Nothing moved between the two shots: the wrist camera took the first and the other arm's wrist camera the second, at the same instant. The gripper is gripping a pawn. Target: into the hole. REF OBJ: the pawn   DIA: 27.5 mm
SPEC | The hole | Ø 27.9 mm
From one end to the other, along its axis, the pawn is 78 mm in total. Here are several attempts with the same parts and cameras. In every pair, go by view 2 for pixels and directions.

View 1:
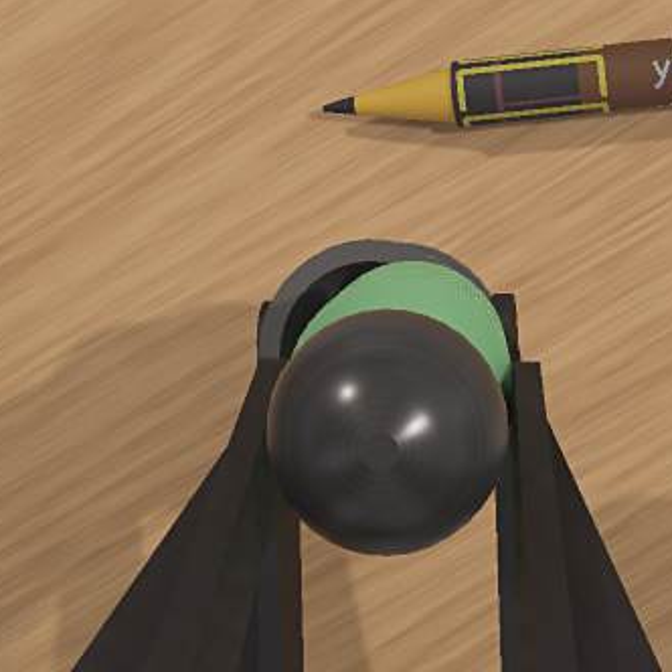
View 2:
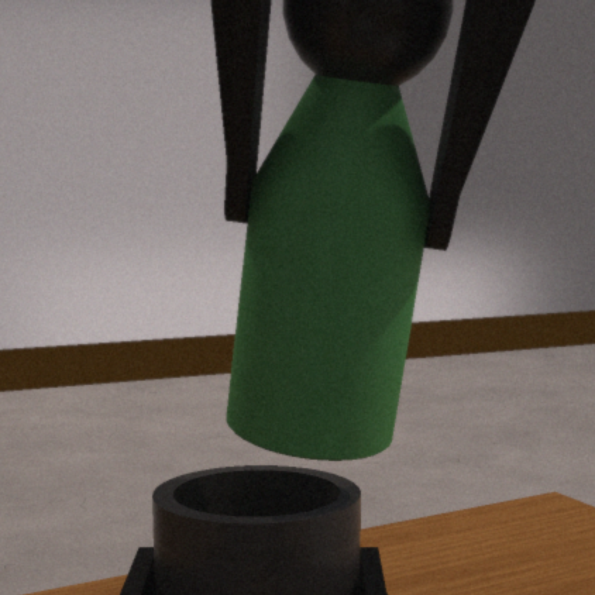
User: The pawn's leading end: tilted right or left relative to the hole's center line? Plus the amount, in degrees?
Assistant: Left, 7°
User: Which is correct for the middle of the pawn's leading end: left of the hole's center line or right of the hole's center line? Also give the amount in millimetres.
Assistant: Right, 8.7 mm
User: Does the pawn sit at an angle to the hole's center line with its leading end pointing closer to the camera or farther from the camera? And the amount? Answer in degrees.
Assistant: Farther, 7°
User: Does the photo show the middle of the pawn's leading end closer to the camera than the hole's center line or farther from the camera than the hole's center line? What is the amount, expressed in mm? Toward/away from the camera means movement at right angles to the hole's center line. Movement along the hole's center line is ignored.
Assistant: Closer, 1.0 mm
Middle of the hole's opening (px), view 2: (257, 491)
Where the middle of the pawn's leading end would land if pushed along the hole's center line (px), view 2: (309, 492)

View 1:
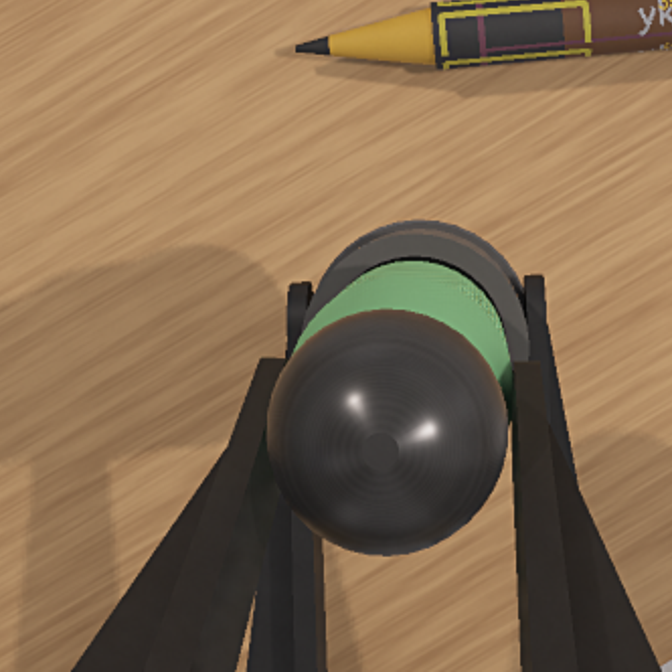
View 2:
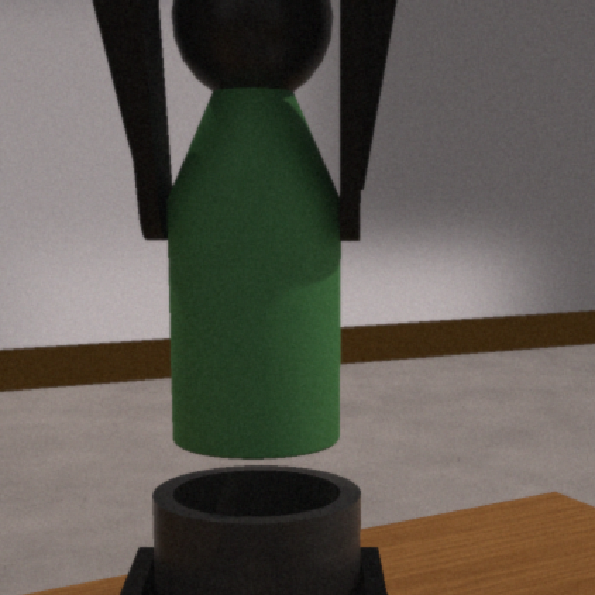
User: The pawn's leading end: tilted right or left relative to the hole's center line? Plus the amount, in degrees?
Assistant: 0°
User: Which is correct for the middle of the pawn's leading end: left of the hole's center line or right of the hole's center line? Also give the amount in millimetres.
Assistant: 0.0 mm
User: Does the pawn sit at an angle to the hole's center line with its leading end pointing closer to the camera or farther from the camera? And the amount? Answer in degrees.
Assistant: 0°
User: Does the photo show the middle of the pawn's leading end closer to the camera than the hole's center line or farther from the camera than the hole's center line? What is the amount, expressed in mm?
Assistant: 0.0 mm
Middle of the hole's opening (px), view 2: (257, 491)
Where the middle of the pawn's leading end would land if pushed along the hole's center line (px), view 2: (257, 491)

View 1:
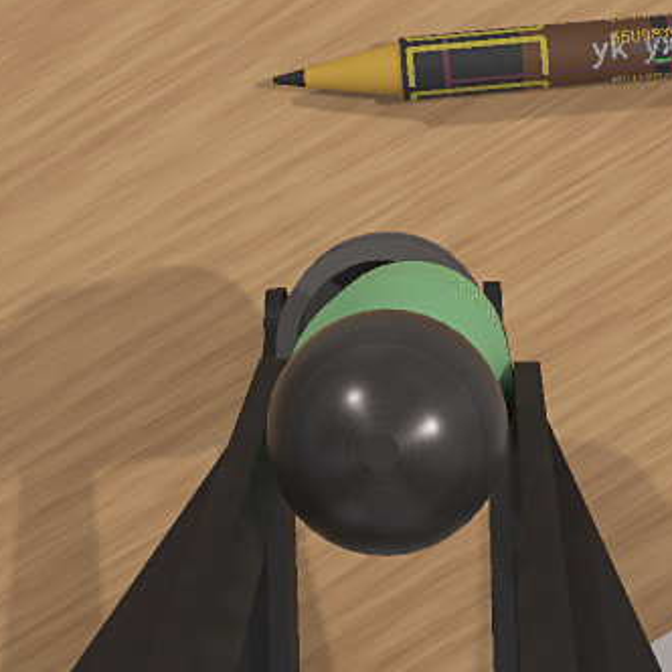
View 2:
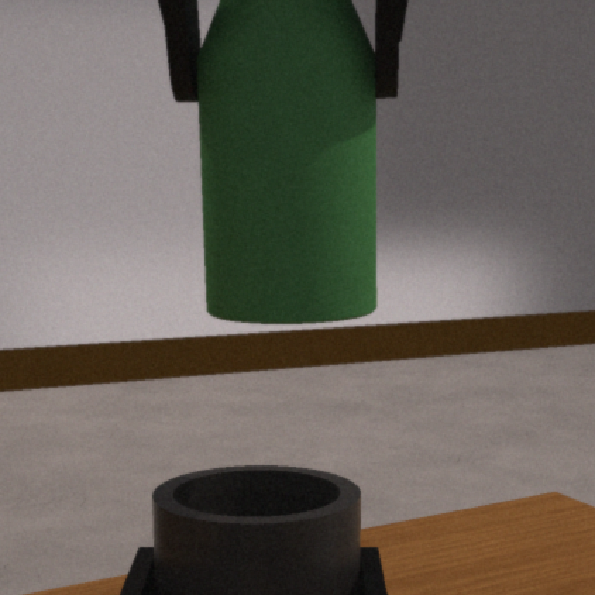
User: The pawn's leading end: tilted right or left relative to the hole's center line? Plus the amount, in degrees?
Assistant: Right, 1°
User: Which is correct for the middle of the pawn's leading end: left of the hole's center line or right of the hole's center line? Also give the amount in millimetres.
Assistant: Right, 5.9 mm
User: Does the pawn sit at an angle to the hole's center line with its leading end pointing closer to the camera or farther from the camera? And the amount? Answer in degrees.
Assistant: Farther, 2°
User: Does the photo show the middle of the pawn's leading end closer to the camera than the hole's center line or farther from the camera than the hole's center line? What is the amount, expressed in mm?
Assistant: Farther, 0.1 mm
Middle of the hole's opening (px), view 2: (257, 491)
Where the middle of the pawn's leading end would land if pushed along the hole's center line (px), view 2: (292, 491)
